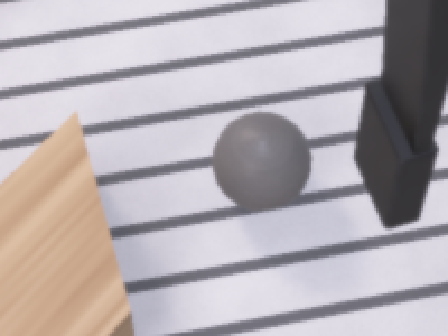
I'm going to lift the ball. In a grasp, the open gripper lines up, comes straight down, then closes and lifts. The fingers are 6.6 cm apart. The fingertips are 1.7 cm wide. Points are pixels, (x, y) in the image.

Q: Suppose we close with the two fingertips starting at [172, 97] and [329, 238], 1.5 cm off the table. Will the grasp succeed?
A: Yes
